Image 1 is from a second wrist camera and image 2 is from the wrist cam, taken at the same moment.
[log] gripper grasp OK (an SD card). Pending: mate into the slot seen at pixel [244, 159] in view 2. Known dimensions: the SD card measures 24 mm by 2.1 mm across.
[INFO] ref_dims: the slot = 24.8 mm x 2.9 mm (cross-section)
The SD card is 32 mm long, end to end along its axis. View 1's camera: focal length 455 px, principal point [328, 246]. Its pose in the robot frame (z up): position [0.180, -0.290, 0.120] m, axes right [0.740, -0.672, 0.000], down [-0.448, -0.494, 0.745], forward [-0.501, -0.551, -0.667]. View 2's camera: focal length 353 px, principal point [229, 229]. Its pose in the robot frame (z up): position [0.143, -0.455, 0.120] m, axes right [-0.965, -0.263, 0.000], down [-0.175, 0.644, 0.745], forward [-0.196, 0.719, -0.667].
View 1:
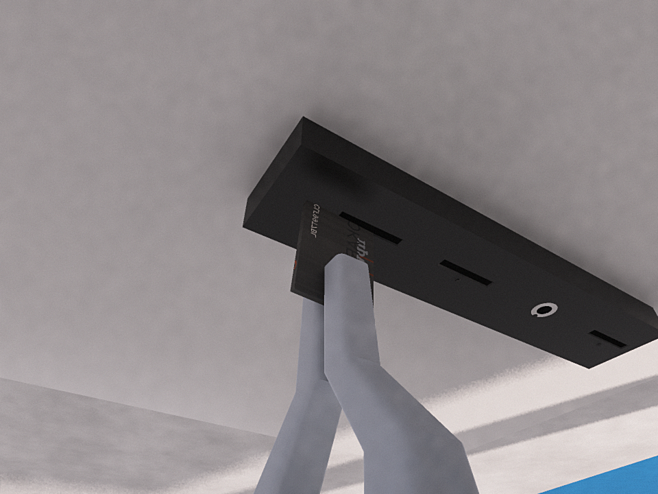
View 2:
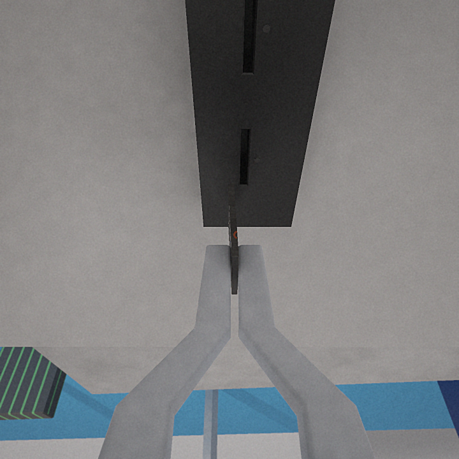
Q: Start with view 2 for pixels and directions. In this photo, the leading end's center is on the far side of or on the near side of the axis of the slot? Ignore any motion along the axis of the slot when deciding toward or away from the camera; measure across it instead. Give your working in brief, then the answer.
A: View 2: leading end at [230, 205], slot at [244, 159]
View 1: leading end at [339, 218], slot at [371, 229]
Let g be the gap along the axis, d the offset away from view 2's camera, and s the offset to the right in view 2
s ≈ -5.4 mm
In view 2 it looks 17.1 mm out along the axis: 0.6 g + 0.8 d + 0.03 s = 17.1
In view 1 it looks -4.2 mm out along the axis: 0.72 g - 0.42 d + 0.55 s = -4.2
Solving: g = 7.6 mm, d = 15.9 mm
Final answer: far side
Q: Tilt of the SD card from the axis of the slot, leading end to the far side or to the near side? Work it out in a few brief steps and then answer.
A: If it were straight, the SD card would be seen about 44° from end-on
It's seen about 47° from end-on
Its tail end leans 47 - 44 = 3° to the far side, so its leading end points to the near side
Final answer: near side
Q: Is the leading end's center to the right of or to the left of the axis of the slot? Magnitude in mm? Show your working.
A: Leading end at [230, 205], slot at [244, 159]
Gap along the axis ≈ 7.7 mm
Pushed straight in, it lands at [230, 192]
Its miss has a component of 14.2 px left
Scale that way ≈ 2.6 px/mm
Offset = 14.2 / 2.6 = 5.5 mm
Final answer: left, 5.5 mm
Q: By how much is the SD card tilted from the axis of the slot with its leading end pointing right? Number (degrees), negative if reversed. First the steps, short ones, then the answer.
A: Leading end at [230, 205]
30 mm back along its center line: [234, 272]
If it were straight, that would be at [231, 269]
The difference has a component of 3.4 px right
At about 3.02 px/mm, that's 3.4 / 3.02 = 1.1 mm
Its tail end leans asin(1.1 / 30) = 2° that way, so its leading end points left
Final answer: -2
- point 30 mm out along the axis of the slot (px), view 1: [377, 304]
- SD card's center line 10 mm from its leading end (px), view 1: [337, 243]
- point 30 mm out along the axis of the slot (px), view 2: [247, 218]
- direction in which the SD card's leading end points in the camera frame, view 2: [-0.04, -0.78, 0.62]
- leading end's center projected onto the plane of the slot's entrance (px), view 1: [339, 201]
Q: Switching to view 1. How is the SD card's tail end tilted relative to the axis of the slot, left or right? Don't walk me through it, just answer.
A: left
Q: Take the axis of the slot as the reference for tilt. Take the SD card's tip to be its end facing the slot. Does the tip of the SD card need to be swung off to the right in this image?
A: No.
